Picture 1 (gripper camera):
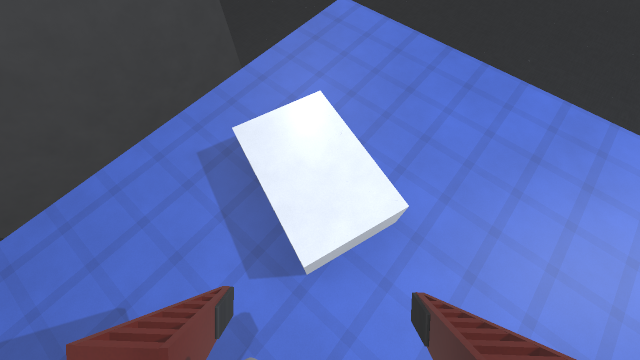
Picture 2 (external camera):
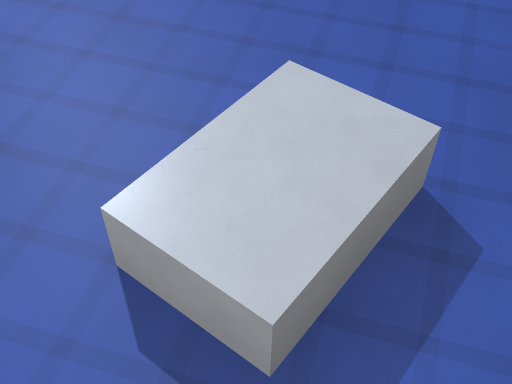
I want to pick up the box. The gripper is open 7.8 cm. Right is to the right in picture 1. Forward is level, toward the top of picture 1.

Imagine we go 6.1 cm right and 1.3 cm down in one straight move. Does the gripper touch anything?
No
